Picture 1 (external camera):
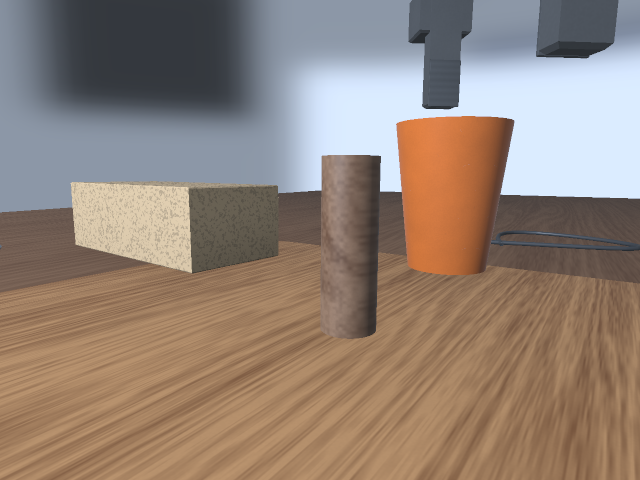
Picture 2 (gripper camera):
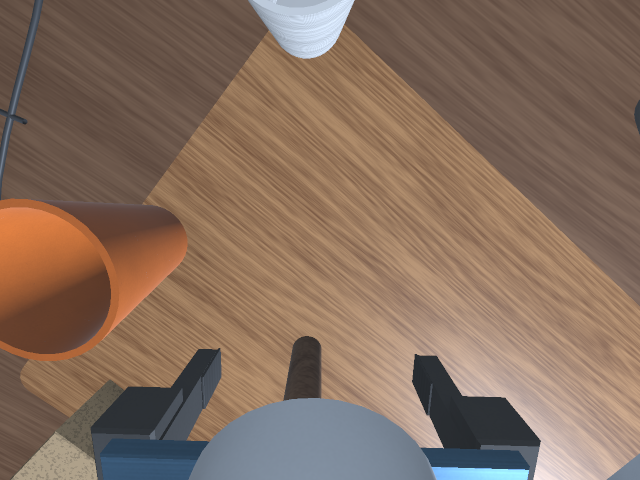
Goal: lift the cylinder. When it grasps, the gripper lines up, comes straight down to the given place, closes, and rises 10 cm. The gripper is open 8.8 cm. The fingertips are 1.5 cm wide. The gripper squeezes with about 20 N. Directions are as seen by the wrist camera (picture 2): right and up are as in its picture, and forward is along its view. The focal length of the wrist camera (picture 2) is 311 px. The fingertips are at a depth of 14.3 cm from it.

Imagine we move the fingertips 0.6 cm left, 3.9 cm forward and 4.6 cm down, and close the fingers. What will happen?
It's held firmly, and lifts cleanly.

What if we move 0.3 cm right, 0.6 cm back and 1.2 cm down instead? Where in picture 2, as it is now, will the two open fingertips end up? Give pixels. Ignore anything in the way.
(224, 393) and (423, 399)
